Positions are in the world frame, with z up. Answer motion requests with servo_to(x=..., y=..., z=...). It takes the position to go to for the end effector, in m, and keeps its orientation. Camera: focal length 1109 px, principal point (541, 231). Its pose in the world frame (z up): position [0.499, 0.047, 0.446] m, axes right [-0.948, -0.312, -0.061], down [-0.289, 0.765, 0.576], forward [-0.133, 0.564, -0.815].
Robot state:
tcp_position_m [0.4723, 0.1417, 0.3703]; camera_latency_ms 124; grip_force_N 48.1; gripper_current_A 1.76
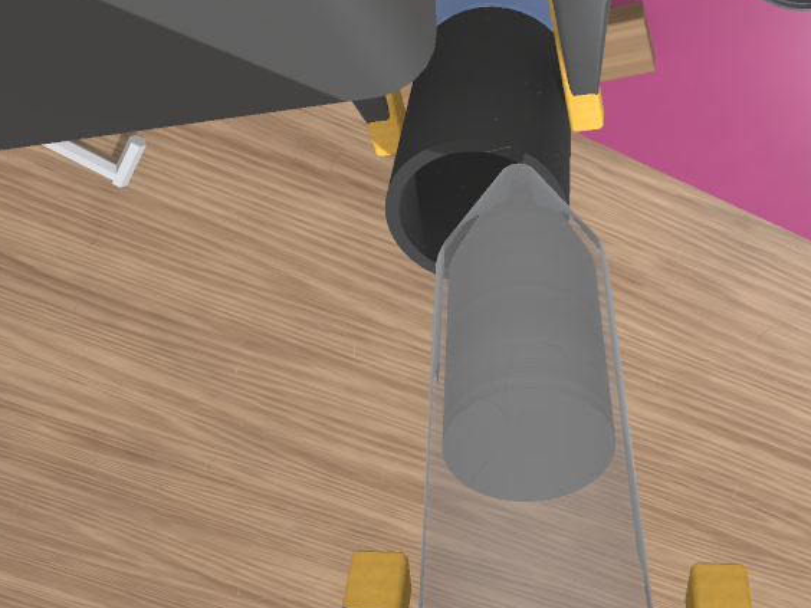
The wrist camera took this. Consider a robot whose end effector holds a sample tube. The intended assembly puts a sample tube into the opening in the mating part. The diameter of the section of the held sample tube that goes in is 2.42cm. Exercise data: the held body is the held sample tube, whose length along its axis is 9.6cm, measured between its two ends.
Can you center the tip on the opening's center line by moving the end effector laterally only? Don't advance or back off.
servo_to(x=0.4758, y=0.1539, z=0.3698)
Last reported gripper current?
1.76 A
